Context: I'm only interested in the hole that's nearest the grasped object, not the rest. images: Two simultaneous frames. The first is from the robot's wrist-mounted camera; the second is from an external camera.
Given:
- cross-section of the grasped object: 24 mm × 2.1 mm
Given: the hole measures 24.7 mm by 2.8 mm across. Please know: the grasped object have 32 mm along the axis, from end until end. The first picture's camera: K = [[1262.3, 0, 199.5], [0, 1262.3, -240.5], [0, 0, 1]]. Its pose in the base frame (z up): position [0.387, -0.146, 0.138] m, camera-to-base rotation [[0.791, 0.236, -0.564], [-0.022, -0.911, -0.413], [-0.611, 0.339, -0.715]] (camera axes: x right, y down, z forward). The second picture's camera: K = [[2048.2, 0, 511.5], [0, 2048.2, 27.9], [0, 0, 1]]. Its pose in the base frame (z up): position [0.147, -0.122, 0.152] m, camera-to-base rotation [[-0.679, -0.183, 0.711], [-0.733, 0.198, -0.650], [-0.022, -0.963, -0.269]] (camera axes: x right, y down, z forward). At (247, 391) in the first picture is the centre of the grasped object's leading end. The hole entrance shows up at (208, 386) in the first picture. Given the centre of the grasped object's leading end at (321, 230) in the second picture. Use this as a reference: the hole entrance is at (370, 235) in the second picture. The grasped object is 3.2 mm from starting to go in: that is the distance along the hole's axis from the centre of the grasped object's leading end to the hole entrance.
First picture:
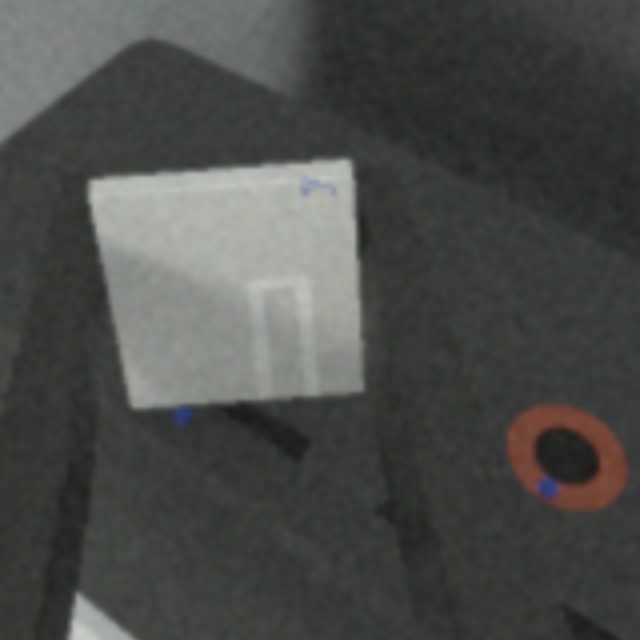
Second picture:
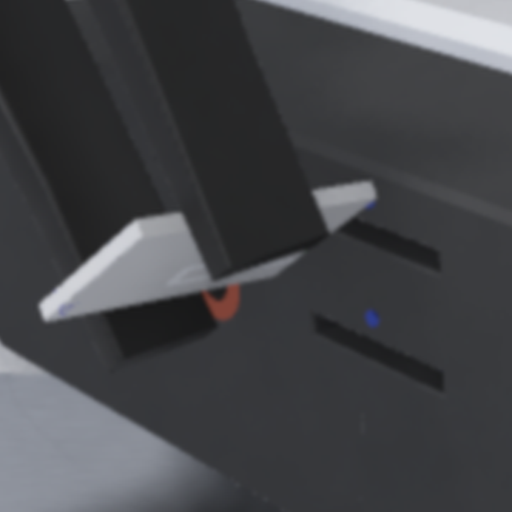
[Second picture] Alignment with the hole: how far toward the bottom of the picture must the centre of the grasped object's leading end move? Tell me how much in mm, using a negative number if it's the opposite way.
2.5
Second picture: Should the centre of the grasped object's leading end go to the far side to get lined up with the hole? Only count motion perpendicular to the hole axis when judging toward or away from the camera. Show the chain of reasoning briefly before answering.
The second picture: leading end at (321, 230), hole at (370, 235)
The first picture: leading end at (247, 391), hole at (208, 386)
Let g be the gap along the axis, d the offset away from the second picture's camera, and s the offset downward in the second picture
s ≈ -2.5 mm
In the second picture it looks 5.3 mm out along the axis: 0.82 g + 0.58 d = 5.3
In the first picture it looks 4.0 mm across the axis (right is positive): 0.98 d + 0.22 s = 4.0
Solving: g = 3.2 mm, d = 4.6 mm
Answer: No
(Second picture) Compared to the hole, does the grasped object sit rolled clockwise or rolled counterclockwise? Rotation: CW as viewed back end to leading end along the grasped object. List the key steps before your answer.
Across its leading end, its midline runs from (318, 222) to (324, 238)
Matched to the hole, that would run from (322, 221) to (321, 238)
So it's rolled about 38° counterclockwise
Answer: Counterclockwise
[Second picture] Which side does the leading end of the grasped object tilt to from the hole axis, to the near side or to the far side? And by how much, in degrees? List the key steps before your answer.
If it were straight, the grasped object would be seen about 56° from end-on
It's seen about 53° from end-on
Its back end leans 56 - 53 = 3° to the near side, so its leading end points to the far side
Answer: 3° to the far side
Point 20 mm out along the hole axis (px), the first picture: (205, 246)
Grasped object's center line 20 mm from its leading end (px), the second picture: (180, 255)
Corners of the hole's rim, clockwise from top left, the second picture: (306, 199), (437, 251), (438, 274), (307, 220)
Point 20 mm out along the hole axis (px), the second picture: (231, 282)
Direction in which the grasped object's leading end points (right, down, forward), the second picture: [0.73, -0.08, 0.68]
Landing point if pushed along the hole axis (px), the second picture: (342, 223)
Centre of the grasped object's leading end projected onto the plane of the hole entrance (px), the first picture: (247, 413)
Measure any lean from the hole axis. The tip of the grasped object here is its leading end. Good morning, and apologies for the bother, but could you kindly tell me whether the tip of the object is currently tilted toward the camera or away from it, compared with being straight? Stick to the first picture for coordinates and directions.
Away
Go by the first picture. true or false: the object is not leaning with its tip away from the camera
false
